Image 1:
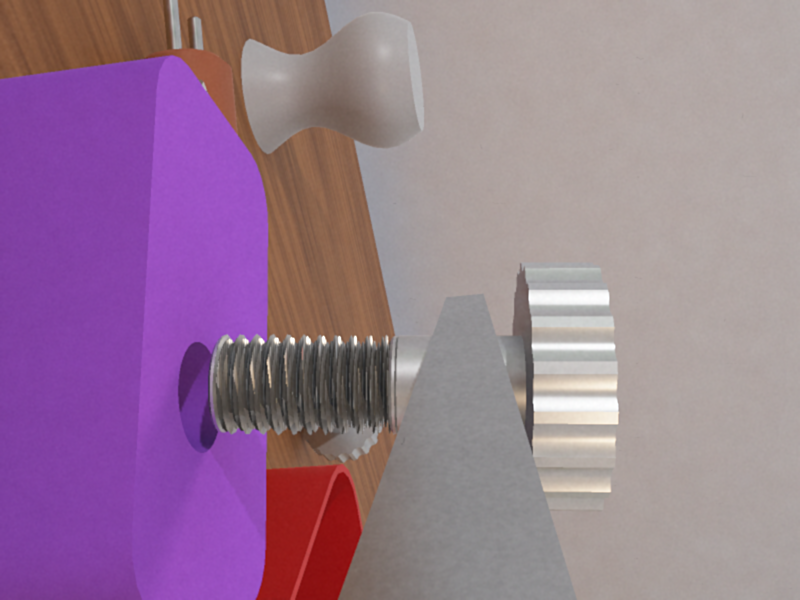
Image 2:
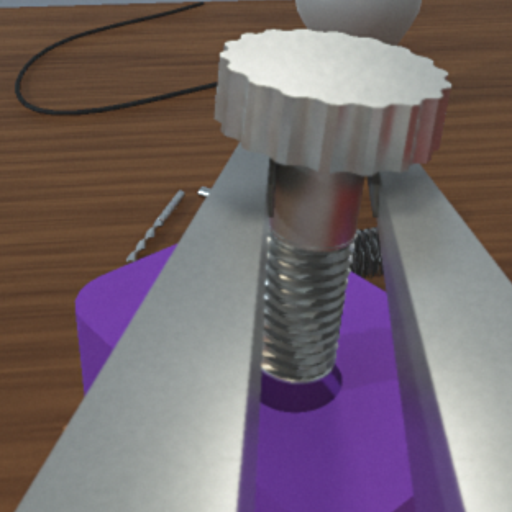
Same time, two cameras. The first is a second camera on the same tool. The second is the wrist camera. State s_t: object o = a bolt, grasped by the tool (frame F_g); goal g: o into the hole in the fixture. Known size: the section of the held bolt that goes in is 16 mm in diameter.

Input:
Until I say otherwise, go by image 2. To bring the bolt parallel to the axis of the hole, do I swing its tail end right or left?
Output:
left
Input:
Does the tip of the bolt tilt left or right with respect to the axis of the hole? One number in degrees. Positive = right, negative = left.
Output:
-7.1
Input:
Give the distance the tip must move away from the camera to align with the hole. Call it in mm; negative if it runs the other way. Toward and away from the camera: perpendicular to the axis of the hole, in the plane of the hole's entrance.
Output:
-2.5
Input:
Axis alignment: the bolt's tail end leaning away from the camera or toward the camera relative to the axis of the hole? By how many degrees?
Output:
1.8° away
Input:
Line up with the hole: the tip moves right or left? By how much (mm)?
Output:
0.4 mm right
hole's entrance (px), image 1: [201, 396]
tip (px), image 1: [220, 384]
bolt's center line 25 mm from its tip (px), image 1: [376, 384]
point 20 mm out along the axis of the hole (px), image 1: [324, 387]
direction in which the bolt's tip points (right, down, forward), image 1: [-1.00, 0.00, 0.05]
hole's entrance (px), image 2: [295, 379]
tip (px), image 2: [293, 358]
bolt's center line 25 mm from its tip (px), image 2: [310, 242]
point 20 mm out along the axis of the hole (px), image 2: [295, 288]
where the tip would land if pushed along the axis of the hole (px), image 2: [293, 370]
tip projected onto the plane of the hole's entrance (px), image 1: [204, 385]
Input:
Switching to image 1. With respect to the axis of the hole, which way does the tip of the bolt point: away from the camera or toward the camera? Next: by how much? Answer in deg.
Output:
5.6° toward
